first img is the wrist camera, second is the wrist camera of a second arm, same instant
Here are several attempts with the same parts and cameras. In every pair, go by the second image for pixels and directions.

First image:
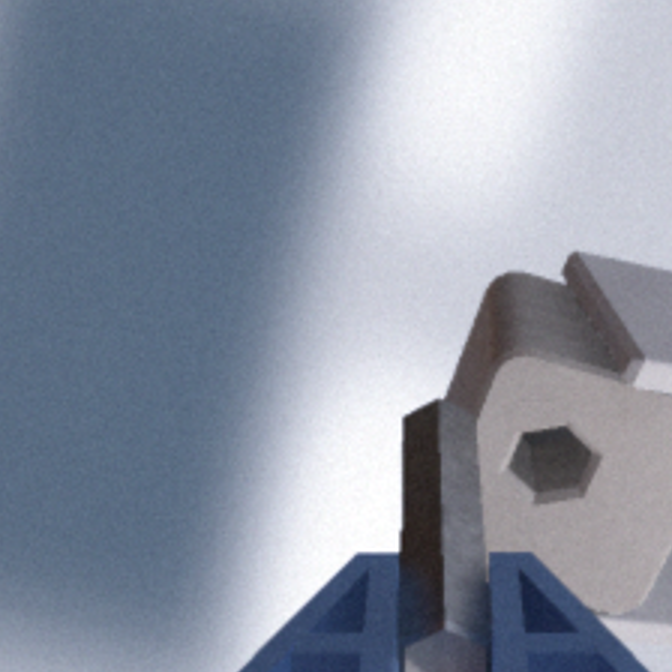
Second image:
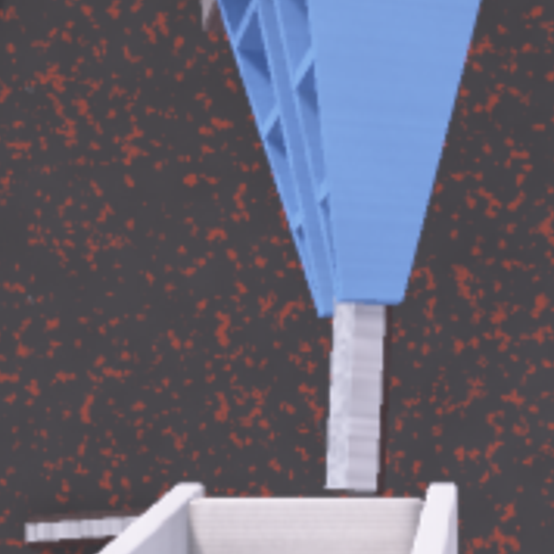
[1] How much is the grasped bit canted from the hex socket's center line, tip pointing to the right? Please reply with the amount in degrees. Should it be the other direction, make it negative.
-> -3

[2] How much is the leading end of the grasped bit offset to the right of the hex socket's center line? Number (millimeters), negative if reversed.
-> 2.3

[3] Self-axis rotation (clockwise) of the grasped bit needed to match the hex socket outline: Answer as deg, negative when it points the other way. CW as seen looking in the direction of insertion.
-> 18

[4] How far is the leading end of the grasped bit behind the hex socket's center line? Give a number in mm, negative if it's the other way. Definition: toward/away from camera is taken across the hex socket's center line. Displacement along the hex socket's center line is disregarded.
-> 11.3

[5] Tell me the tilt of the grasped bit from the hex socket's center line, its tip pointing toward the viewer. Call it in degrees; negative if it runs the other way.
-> 0

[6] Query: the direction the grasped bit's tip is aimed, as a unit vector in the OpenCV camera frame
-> [-0.04, 1.00, -0.03]

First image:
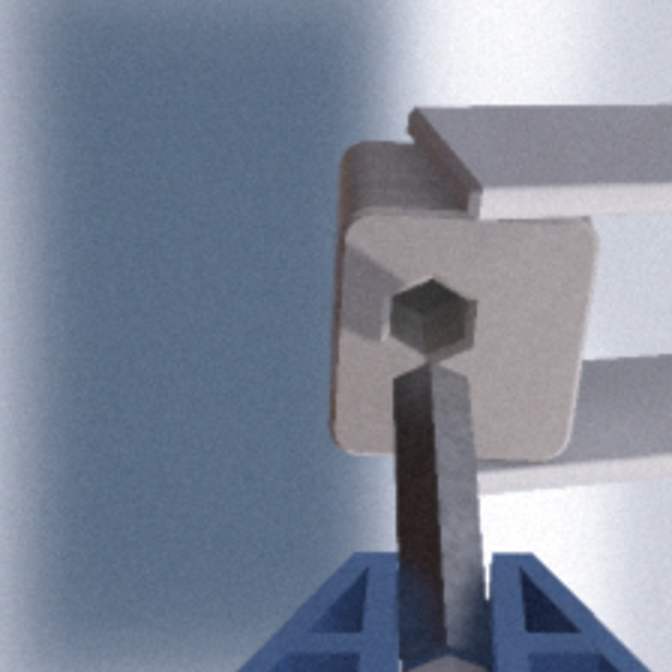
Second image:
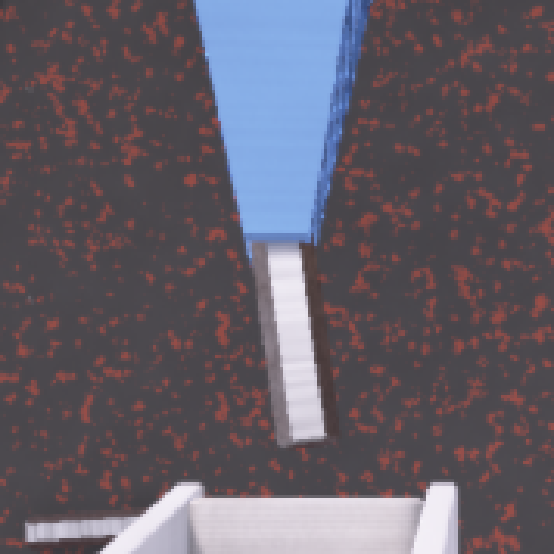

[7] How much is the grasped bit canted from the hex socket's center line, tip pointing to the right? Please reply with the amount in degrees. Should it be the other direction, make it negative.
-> 7

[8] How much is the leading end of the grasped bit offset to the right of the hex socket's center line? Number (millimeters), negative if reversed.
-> -3.1

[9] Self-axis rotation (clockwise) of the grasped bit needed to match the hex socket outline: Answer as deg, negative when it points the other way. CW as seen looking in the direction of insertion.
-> 5

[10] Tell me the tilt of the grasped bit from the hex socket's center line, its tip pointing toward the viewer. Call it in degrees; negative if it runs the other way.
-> 1

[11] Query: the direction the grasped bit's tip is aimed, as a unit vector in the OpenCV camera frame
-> [0.14, 0.99, -0.03]

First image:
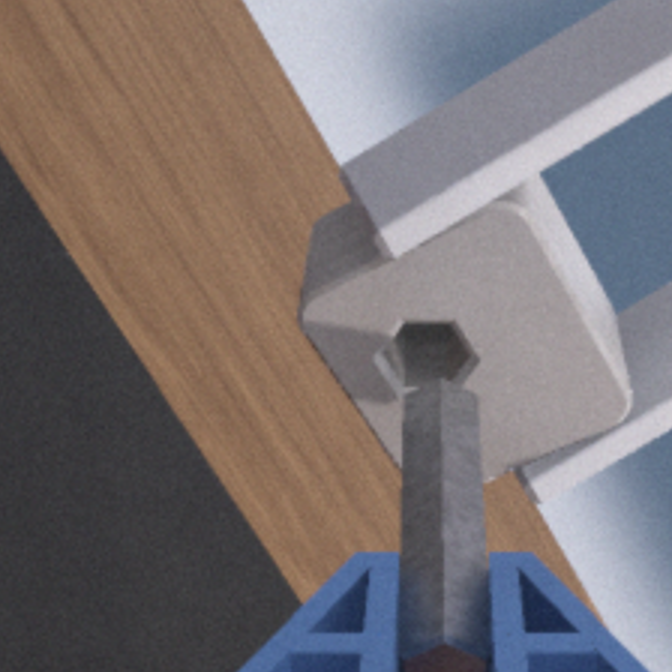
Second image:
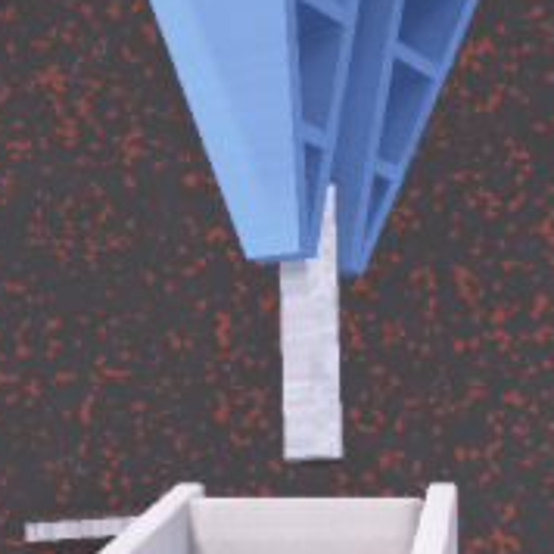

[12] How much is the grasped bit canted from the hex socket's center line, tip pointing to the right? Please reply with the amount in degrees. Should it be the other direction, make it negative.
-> 1

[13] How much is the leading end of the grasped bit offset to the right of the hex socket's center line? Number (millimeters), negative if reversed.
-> -2.6

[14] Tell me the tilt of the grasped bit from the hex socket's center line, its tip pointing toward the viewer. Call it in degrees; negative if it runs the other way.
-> 0

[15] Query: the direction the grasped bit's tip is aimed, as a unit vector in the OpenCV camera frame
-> [0.03, 1.00, -0.03]

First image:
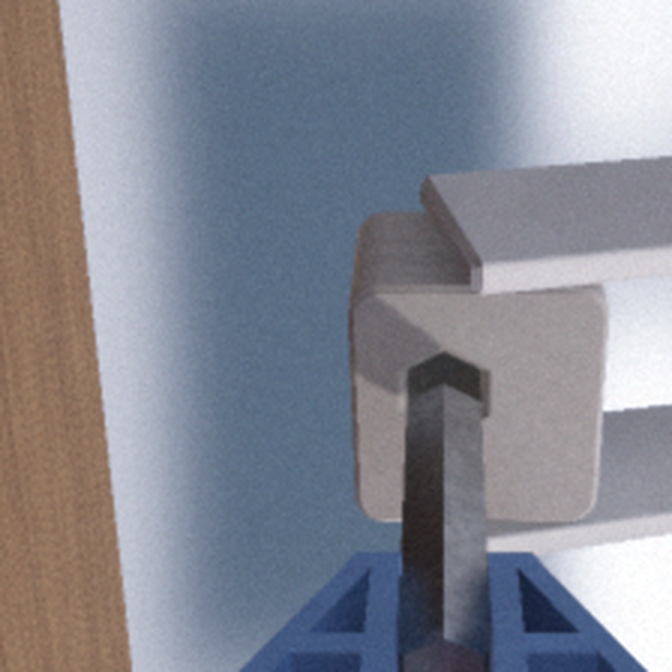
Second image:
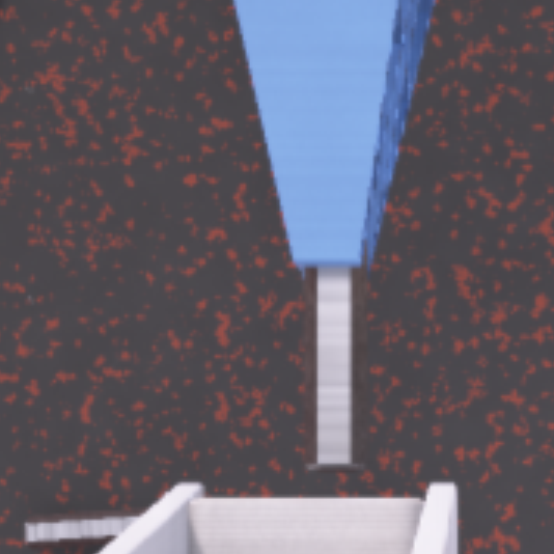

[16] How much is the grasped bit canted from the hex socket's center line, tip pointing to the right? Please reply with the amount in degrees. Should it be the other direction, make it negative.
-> 0

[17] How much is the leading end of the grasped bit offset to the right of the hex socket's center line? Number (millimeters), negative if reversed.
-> 0.0

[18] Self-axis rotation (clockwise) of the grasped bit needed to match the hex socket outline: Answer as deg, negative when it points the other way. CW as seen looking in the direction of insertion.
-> 0

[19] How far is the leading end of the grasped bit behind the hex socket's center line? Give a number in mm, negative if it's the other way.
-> 0.0

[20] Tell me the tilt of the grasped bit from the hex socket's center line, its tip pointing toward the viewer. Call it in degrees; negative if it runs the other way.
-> 0

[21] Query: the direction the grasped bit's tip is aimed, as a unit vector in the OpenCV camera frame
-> [0.01, 1.00, -0.03]

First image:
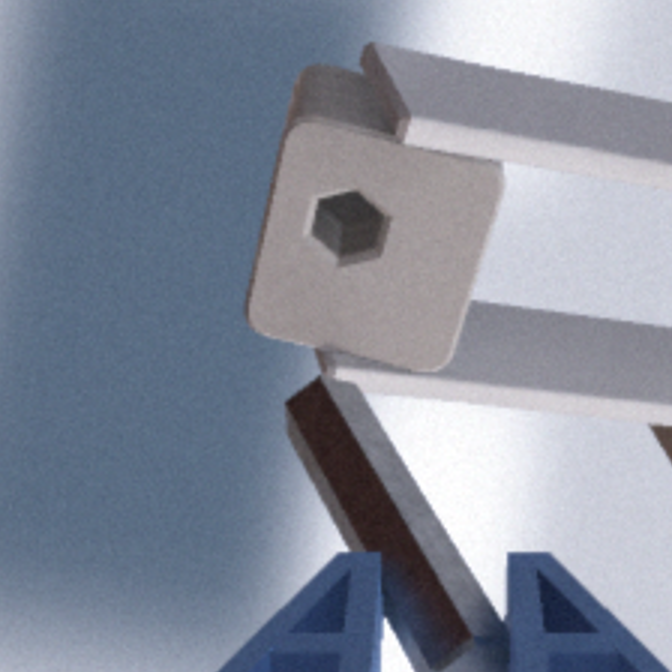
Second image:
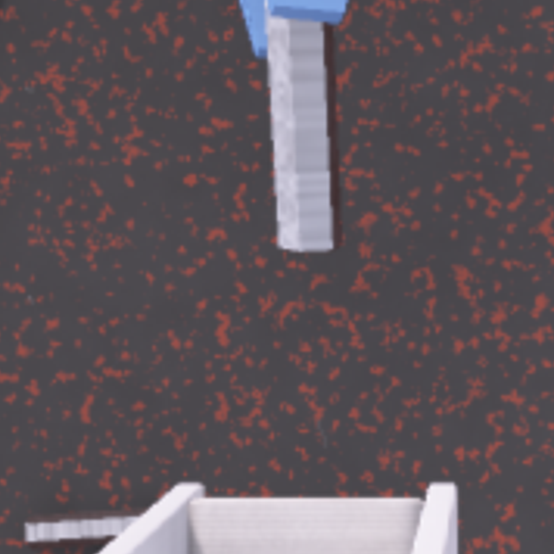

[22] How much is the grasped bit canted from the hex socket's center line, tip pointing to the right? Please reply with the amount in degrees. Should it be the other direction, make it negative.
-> 2

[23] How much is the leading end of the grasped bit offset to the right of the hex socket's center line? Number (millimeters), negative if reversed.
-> -2.9

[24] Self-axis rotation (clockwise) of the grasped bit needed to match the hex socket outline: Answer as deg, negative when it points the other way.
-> 17

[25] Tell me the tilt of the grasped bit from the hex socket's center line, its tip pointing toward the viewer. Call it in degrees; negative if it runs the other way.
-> -24

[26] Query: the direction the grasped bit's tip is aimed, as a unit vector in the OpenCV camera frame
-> [0.00, 0.92, 0.38]

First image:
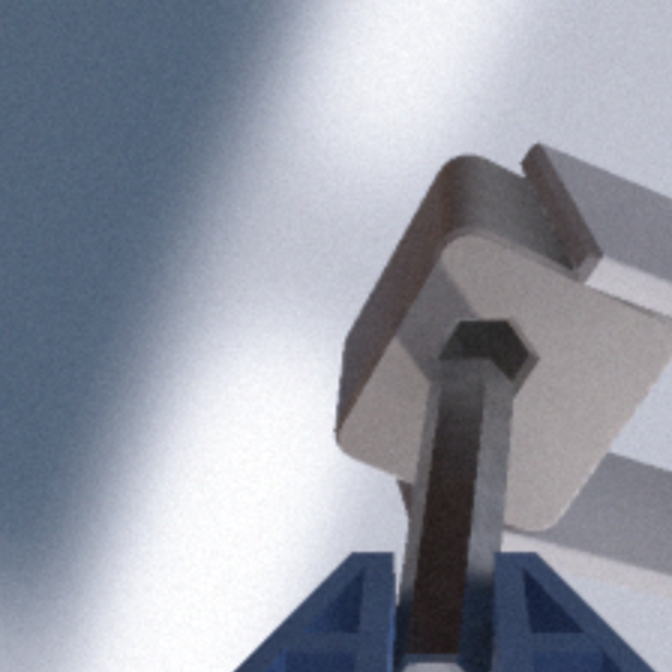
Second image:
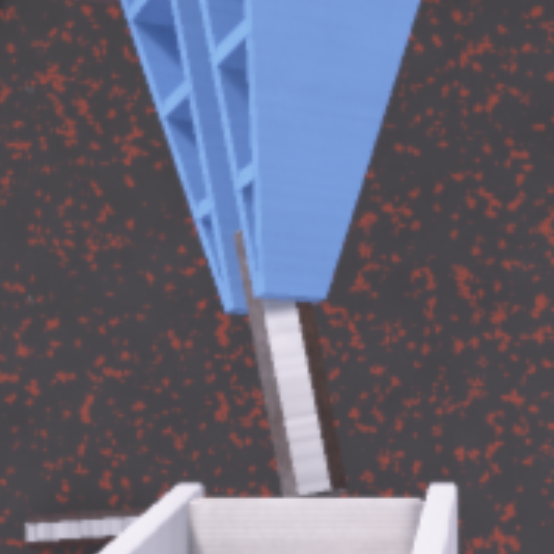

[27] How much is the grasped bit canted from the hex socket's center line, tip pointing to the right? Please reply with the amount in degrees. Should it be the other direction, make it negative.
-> 11

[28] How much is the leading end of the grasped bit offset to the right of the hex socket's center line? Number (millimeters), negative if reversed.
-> -2.4

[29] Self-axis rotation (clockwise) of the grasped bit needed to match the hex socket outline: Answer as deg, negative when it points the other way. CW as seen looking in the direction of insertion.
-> 5

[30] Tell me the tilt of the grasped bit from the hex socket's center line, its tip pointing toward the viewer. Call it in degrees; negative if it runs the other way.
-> 1

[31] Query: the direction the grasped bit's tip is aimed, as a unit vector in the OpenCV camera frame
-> [0.19, 0.98, -0.03]
